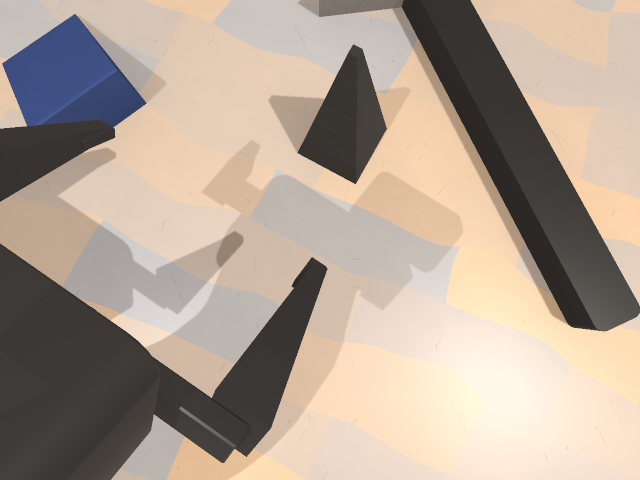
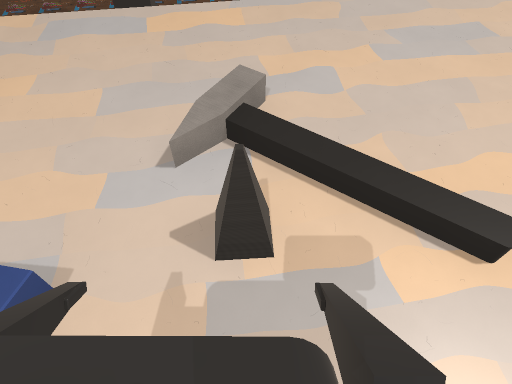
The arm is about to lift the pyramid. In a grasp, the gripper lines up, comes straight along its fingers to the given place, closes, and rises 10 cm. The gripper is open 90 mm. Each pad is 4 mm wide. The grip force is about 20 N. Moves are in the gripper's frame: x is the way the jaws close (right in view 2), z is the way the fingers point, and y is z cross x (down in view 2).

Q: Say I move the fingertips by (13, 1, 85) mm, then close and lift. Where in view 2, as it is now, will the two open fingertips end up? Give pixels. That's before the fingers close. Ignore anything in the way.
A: (171, 222) and (312, 223)

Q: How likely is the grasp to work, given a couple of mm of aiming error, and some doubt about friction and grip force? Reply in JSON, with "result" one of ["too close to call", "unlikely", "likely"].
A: {"result": "unlikely"}
